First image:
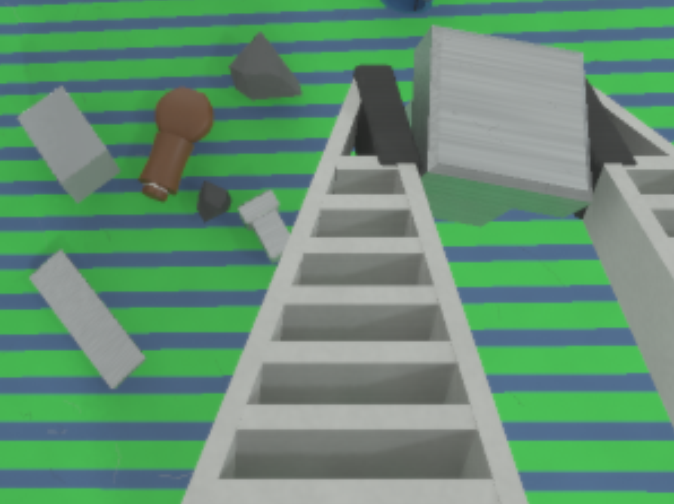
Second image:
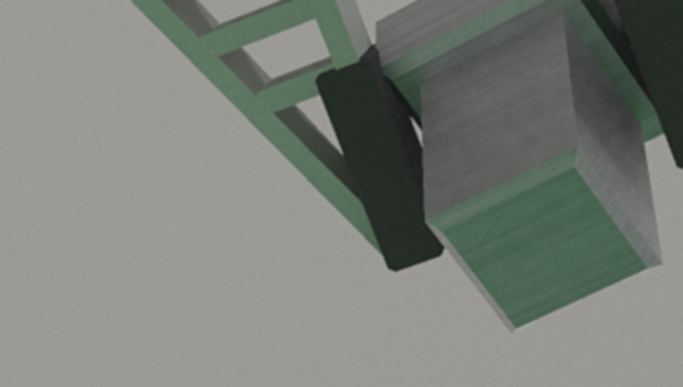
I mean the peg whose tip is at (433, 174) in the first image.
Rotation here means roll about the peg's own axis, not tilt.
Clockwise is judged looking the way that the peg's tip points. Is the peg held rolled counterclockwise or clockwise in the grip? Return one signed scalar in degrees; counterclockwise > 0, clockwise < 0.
-10

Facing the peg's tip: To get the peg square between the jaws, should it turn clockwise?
yes
